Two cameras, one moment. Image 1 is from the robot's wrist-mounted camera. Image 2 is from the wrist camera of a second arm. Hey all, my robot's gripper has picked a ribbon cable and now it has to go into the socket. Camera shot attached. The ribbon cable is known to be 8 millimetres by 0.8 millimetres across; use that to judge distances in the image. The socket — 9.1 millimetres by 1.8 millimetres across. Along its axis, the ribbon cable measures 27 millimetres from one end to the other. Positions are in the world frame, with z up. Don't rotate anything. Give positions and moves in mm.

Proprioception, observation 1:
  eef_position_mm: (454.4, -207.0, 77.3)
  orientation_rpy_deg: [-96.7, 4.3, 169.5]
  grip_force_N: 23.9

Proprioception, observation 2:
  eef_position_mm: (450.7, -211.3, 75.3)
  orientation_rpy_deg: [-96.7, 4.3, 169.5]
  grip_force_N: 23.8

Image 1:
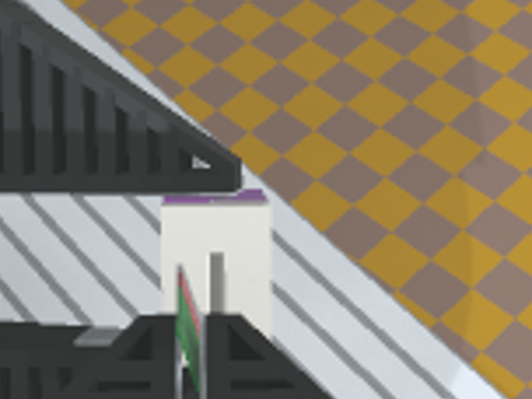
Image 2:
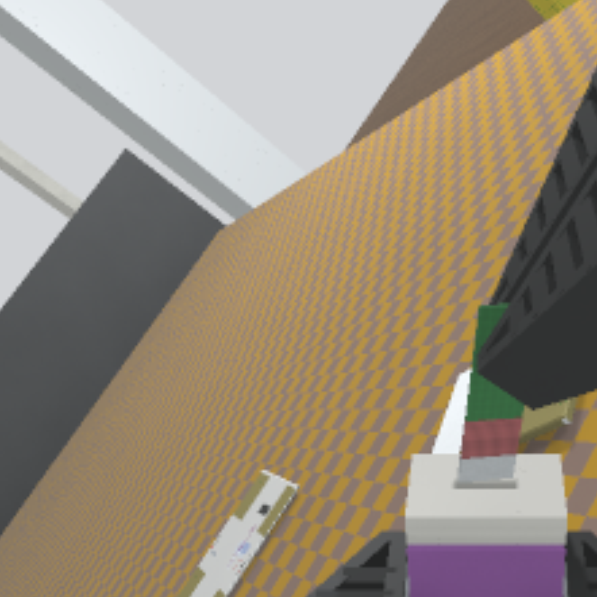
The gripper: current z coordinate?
75.3

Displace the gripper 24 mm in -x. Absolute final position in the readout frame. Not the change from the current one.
(426.7, -211.3, 75.3)
